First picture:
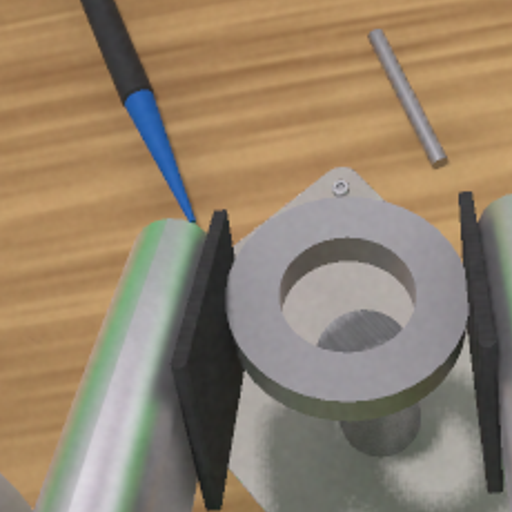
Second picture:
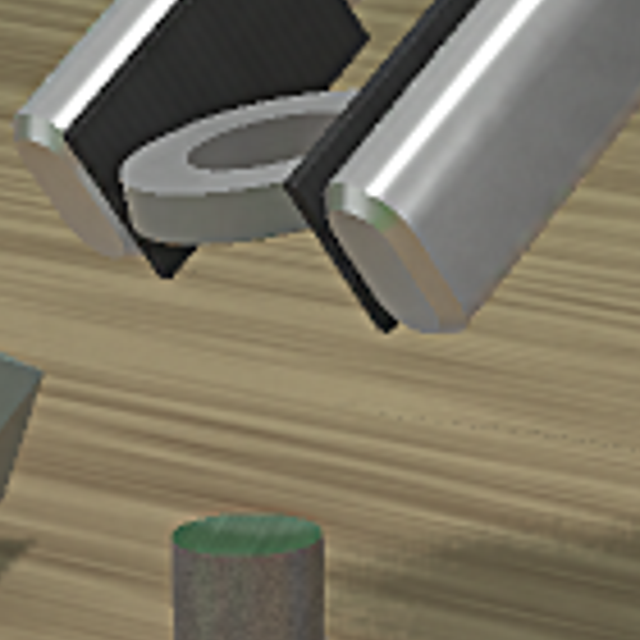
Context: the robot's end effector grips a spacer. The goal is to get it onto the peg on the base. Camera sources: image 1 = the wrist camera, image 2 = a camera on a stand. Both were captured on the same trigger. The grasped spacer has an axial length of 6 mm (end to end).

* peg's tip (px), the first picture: (363, 354)
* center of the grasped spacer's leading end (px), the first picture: (348, 316)
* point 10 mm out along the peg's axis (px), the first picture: (357, 333)
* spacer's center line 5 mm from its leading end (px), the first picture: (347, 296)
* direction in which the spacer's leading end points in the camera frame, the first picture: [-0.09, 0.65, 0.76]
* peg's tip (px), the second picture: (246, 534)
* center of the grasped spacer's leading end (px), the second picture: (284, 192)
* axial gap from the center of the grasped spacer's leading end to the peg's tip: 36 mm
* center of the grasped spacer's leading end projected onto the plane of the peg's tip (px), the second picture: (292, 519)
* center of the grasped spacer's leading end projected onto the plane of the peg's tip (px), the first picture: (370, 394)
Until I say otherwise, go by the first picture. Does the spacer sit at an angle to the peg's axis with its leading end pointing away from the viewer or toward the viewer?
toward
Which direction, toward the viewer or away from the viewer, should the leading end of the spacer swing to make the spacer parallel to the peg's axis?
away
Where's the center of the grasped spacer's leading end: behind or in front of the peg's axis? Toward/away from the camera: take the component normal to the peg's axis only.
in front
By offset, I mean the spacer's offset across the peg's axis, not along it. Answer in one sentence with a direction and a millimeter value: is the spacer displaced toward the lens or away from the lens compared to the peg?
It is displaced 7 mm toward the lens.
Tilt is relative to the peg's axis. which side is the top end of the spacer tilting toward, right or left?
right
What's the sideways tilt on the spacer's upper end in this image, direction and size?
Right, 7°
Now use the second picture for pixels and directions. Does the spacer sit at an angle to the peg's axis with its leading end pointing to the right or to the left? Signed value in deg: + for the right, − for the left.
+11
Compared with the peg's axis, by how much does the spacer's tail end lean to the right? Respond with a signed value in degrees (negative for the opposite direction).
-11
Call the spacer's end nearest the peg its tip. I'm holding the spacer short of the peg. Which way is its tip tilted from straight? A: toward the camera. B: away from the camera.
B
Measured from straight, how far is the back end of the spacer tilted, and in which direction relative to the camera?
3°, toward the camera
